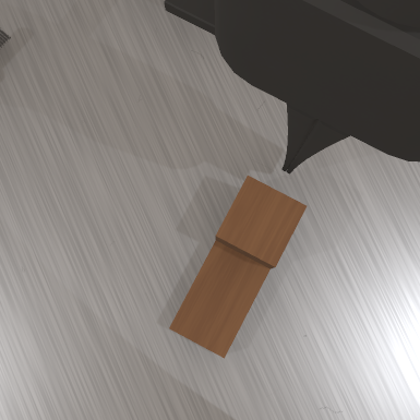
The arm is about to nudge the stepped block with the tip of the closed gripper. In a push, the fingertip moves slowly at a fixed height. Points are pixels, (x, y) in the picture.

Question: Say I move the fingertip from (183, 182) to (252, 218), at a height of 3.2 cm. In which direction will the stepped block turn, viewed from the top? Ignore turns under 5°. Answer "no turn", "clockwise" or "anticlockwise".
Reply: clockwise
